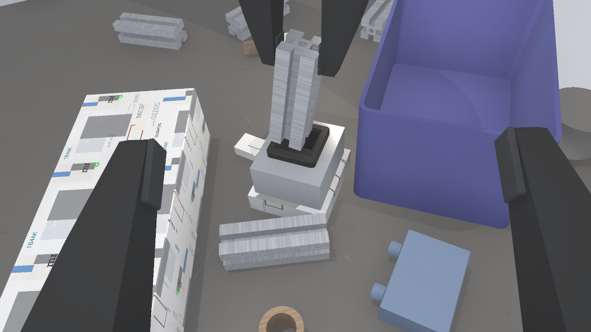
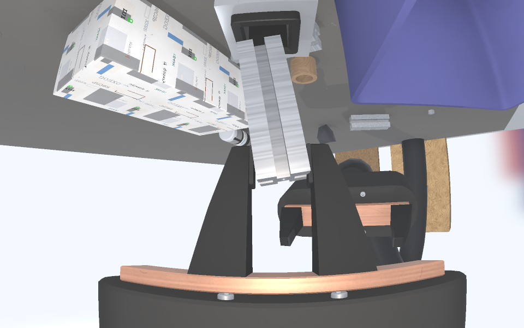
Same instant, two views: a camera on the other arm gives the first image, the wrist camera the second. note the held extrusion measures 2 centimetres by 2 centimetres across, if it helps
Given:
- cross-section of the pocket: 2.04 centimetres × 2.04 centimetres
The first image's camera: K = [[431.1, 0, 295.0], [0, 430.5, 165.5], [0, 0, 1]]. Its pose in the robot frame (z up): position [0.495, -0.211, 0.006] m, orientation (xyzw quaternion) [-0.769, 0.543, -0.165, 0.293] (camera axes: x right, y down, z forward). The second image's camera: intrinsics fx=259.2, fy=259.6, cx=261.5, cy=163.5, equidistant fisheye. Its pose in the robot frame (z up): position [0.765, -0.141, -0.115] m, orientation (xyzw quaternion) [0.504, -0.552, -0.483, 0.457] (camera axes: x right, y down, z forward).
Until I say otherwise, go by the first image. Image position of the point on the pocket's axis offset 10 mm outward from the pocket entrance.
(297, 127)
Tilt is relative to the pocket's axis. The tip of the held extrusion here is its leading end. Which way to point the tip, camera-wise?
Away from the camera.
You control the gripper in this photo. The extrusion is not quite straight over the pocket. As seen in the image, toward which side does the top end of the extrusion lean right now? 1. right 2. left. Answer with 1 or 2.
1
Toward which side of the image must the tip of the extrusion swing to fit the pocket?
Right
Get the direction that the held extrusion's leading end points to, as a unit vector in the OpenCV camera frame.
[-0.10, 0.66, 0.75]
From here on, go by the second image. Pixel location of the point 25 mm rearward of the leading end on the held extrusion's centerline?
(268, 95)
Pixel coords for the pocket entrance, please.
(267, 39)
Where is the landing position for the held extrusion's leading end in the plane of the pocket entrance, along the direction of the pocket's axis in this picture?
(260, 42)
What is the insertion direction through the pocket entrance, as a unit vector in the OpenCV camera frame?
[-0.02, -0.99, 0.12]
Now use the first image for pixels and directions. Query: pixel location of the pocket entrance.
(298, 138)
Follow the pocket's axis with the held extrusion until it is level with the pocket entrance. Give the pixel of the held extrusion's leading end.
(291, 140)
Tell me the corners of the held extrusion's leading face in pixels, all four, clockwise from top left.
(281, 119), (311, 129), (300, 151), (268, 140)
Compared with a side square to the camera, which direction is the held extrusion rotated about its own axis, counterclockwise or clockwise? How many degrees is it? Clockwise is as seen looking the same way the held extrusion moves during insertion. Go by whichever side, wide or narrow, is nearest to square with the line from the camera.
16° clockwise
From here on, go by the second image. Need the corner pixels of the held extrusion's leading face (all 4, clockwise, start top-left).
(236, 42), (280, 34), (281, 59), (242, 65)
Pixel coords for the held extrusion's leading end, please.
(260, 50)
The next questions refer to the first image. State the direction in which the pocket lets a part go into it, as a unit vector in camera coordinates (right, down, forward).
[0.06, 0.63, 0.77]
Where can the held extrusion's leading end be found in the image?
(290, 134)
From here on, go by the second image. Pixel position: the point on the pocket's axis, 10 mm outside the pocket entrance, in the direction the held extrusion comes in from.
(267, 56)
